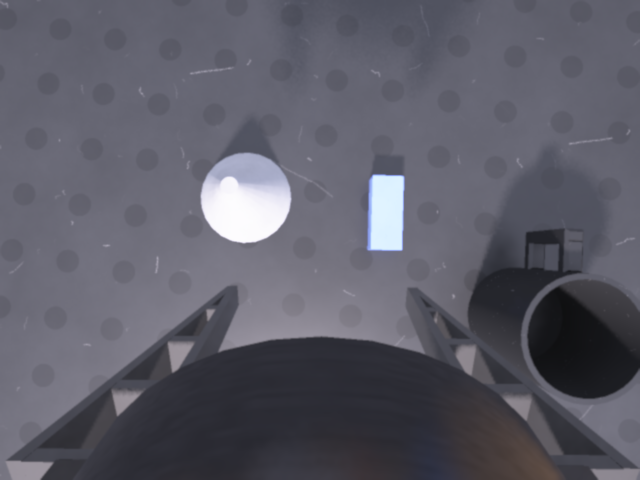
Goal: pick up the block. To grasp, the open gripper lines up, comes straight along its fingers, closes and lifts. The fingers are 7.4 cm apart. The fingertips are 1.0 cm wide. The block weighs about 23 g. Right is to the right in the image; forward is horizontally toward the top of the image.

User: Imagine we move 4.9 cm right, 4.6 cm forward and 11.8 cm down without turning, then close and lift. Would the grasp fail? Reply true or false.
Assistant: false

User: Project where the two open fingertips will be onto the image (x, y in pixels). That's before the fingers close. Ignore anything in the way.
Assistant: (336, 216) and (432, 217)

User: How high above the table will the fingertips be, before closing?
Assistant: 1.5 cm

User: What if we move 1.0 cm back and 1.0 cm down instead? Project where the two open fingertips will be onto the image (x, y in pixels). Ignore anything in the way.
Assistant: (243, 314) and (400, 315)

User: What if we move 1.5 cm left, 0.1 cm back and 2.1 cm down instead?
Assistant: (218, 292) and (366, 293)

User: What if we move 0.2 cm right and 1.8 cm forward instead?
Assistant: (243, 253) and (411, 255)

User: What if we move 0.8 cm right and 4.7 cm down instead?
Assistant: (271, 285) and (400, 286)

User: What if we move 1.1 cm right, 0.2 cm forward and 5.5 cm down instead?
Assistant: (278, 280) and (402, 281)

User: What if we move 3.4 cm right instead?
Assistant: (315, 295) and (483, 297)

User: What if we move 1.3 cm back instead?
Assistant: (237, 324) and (406, 326)

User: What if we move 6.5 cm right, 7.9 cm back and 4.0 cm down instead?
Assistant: (373, 432) and (509, 433)
